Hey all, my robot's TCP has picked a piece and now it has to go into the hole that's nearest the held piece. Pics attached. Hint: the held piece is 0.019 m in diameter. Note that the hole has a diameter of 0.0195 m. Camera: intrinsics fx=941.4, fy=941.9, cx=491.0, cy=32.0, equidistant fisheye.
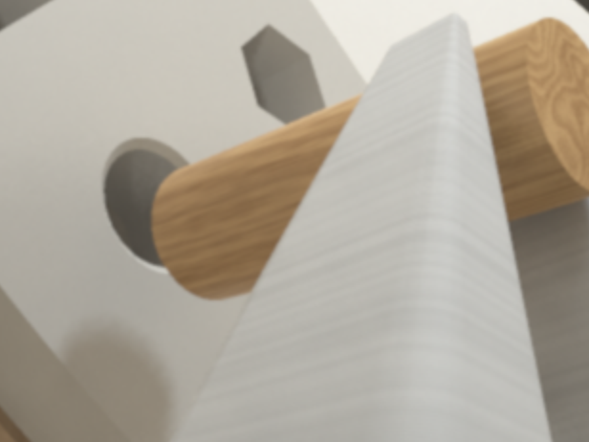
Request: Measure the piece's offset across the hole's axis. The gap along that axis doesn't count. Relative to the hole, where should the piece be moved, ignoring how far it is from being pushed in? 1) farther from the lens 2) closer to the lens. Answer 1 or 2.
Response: 1

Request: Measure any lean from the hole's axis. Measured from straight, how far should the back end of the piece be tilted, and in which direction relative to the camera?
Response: 4°, away from the camera

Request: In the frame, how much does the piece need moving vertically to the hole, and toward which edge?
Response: 6.7 mm, toward the top edge

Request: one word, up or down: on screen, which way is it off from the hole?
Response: down

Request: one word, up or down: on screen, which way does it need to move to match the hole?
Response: up

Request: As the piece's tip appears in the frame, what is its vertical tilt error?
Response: Tip tilted up

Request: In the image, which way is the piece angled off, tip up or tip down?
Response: Tip up
